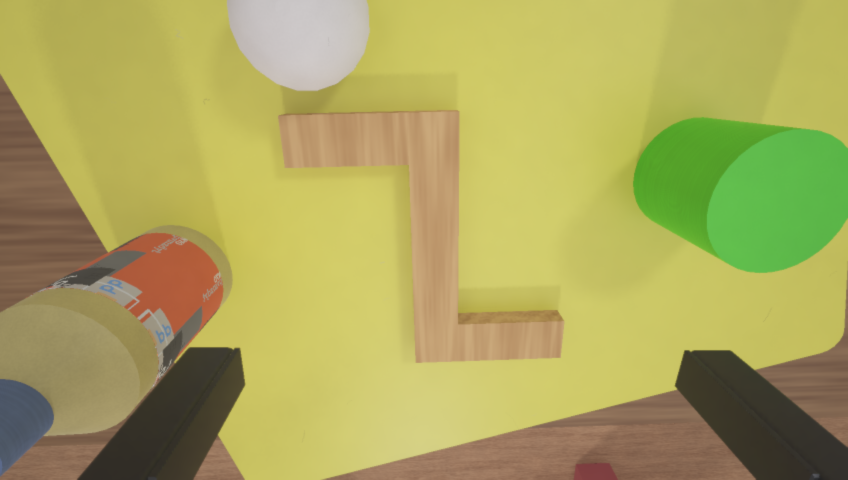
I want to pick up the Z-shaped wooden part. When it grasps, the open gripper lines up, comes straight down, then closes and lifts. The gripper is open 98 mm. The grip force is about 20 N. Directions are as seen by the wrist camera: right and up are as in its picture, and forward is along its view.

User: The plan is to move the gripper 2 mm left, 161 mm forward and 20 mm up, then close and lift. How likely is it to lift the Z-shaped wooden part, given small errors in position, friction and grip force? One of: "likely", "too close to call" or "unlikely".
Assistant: unlikely
